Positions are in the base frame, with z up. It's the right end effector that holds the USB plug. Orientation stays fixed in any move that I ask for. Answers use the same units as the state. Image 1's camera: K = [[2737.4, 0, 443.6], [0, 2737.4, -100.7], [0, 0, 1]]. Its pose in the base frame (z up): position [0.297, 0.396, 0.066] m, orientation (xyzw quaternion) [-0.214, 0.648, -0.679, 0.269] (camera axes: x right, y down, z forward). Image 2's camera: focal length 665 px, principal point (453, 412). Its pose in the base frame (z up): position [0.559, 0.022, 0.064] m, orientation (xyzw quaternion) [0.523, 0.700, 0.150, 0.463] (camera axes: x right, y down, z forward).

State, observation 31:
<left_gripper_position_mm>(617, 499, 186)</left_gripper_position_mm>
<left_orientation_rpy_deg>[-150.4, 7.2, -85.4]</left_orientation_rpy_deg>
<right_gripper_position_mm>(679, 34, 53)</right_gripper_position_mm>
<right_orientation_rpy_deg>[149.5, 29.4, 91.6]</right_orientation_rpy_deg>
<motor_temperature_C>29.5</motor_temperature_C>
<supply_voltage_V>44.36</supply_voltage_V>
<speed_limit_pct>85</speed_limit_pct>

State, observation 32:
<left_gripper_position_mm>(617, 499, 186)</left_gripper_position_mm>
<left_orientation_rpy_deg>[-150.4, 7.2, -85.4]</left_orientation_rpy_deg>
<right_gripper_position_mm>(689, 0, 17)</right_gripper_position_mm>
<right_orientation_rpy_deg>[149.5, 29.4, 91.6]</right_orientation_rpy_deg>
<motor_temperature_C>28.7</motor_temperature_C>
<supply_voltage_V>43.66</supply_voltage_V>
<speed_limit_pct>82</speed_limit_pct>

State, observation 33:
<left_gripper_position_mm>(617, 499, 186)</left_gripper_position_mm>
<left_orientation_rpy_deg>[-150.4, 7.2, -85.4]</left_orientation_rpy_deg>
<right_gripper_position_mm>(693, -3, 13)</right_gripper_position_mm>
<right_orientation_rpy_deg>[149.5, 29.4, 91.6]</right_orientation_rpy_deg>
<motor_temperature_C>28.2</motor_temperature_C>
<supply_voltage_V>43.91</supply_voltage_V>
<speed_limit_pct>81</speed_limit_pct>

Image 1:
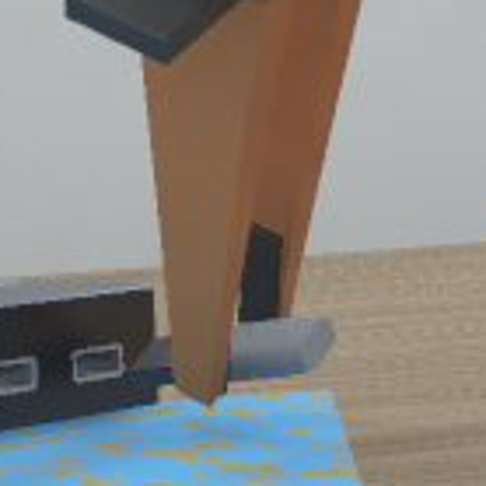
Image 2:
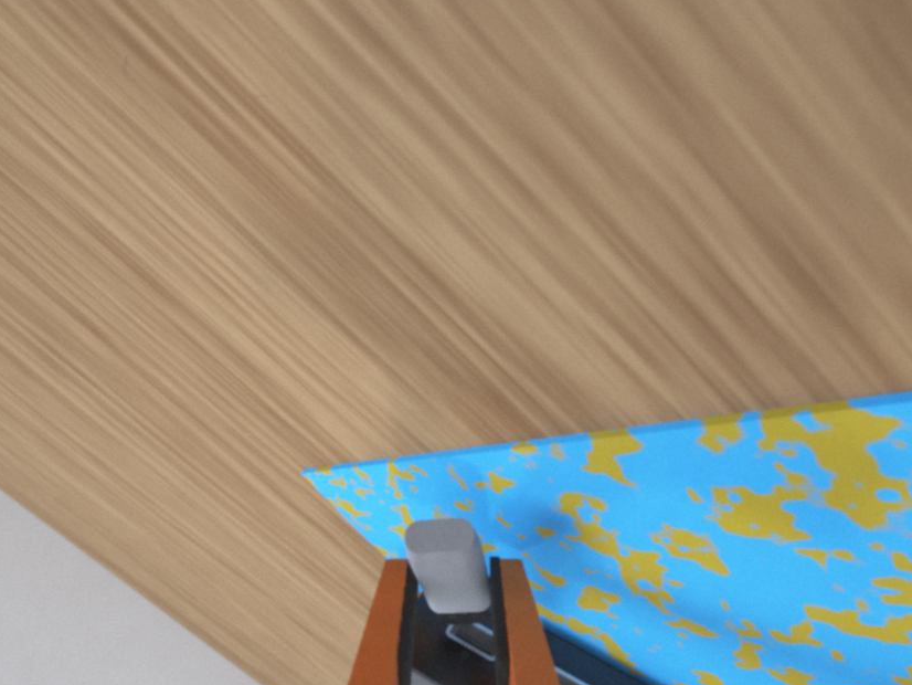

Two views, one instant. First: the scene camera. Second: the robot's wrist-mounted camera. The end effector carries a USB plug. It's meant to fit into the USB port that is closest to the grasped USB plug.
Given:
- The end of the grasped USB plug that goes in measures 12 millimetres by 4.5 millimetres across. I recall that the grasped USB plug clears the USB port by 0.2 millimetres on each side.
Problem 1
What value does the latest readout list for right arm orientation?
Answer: [149.5, 29.4, 91.6]
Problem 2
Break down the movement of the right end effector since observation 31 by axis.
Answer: (14, -37, -40)
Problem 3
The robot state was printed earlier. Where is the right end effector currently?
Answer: (693, -3, 13)
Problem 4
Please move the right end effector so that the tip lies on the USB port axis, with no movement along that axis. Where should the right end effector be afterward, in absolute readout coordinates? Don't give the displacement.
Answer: (693, 0, 13)
